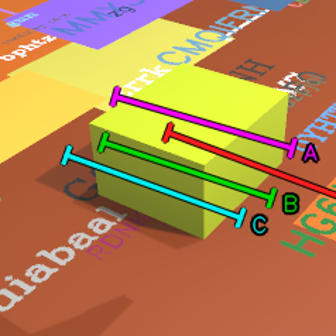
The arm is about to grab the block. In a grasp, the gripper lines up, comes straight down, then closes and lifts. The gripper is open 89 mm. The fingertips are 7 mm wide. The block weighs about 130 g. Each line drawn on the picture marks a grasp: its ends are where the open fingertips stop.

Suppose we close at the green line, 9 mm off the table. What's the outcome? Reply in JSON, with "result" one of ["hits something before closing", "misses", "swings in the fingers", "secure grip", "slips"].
{"result": "secure grip"}
